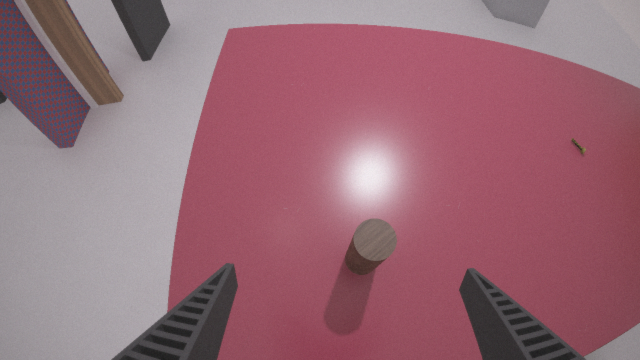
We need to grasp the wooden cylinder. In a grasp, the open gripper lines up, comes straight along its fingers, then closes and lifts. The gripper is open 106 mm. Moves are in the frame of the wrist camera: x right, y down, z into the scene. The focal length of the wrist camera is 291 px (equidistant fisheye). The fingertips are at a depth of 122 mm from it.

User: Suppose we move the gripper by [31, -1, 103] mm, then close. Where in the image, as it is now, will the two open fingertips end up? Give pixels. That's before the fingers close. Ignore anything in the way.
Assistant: [311, 233] and [439, 235]

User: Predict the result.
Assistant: It's held firmly, and lifts cleanly.

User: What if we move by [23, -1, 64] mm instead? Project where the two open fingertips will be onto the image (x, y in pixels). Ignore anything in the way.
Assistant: [296, 243] and [450, 245]

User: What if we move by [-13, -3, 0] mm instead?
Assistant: [209, 266] and [439, 275]
